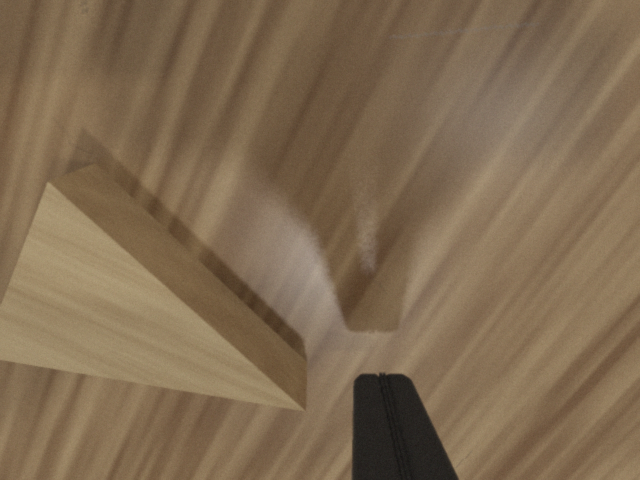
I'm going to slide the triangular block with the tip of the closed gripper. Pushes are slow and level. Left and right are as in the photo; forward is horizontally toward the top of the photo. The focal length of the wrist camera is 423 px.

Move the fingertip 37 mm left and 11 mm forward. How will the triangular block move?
It slides, and turns clockwise by about 20° (seen from above).

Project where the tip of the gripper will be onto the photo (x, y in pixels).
(216, 341)

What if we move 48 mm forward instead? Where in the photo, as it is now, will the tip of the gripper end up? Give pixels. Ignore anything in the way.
(394, 175)
